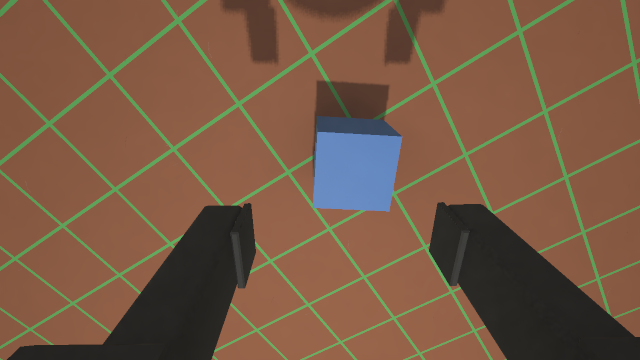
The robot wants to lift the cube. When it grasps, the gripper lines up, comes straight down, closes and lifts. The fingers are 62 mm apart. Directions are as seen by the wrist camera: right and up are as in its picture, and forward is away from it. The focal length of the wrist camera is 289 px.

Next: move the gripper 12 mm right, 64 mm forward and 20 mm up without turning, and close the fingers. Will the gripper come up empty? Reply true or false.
true
